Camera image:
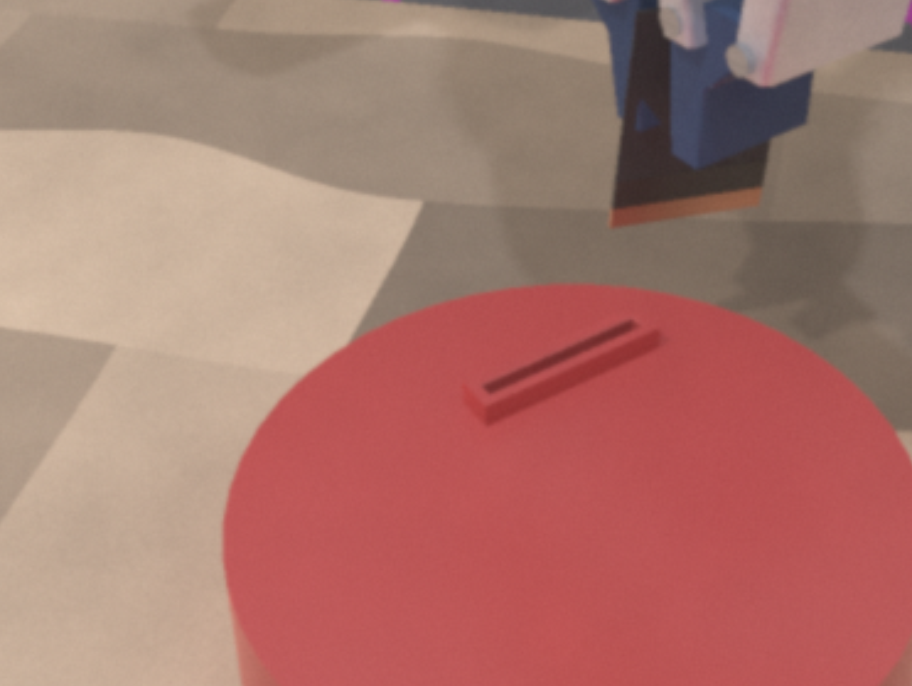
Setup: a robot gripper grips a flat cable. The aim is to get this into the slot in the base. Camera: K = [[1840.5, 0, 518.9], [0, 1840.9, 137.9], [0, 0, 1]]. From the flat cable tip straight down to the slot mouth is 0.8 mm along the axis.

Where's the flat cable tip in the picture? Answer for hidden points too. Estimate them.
(684, 215)
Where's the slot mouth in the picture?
(563, 354)
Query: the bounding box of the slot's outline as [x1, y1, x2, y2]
[481, 317, 641, 392]
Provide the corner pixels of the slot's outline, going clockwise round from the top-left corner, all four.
(481, 384), (632, 317), (641, 324), (490, 392)
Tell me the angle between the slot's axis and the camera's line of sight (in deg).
49 degrees
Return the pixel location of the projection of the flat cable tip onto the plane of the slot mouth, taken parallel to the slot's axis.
(684, 218)
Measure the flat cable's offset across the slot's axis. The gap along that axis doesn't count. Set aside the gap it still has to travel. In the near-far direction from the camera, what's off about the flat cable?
It's too far from the camera.
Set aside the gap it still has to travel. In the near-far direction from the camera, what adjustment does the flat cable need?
Move it nearer the camera.
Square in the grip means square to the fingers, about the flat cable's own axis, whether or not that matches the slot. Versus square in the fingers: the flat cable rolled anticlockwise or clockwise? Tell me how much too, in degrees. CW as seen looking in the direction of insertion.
clockwise, 17 degrees
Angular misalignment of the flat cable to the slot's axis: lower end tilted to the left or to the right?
left
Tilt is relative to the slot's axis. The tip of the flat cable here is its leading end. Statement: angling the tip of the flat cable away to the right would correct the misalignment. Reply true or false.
true
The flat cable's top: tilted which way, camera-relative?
Toward the camera.
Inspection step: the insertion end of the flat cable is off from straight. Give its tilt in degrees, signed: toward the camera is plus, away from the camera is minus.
-6°
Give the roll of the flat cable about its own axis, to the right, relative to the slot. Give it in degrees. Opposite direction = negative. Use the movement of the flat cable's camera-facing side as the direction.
-17
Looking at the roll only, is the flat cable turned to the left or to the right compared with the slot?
left
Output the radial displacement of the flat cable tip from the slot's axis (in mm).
38.9 mm
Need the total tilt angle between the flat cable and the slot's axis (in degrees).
7 degrees
